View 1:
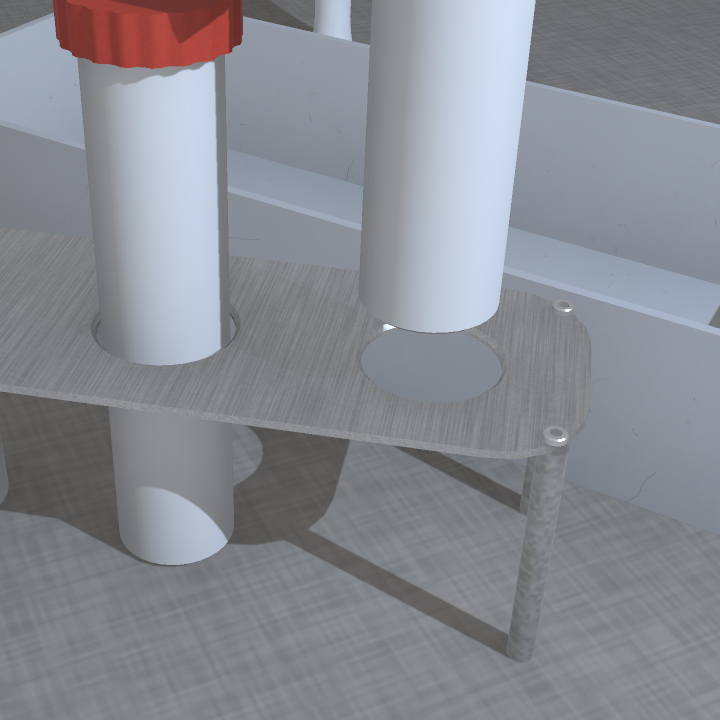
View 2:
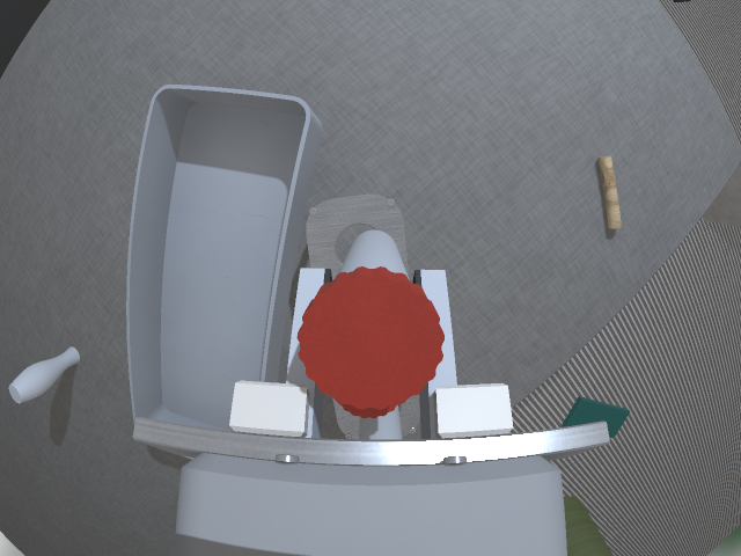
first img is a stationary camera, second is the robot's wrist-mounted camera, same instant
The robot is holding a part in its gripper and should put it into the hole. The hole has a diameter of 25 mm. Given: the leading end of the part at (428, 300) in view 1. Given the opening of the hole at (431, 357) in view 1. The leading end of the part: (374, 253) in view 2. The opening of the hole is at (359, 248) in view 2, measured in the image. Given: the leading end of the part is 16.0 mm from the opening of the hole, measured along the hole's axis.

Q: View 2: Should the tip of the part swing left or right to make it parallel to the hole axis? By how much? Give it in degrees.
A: 0°
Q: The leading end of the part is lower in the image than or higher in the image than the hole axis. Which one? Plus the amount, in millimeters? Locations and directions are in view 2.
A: 0.1 mm lower
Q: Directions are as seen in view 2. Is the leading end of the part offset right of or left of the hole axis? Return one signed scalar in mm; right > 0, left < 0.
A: 7.4
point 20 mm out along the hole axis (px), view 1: (440, 258)
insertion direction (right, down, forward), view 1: [-0.04, 0.83, 0.56]
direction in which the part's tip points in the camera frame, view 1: [-0.04, 0.83, 0.55]
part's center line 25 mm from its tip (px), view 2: (373, 263)
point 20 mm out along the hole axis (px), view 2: (358, 254)
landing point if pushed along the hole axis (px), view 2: (374, 248)
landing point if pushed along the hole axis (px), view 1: (421, 380)
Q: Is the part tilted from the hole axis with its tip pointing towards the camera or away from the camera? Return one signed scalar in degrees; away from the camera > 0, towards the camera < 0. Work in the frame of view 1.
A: 0
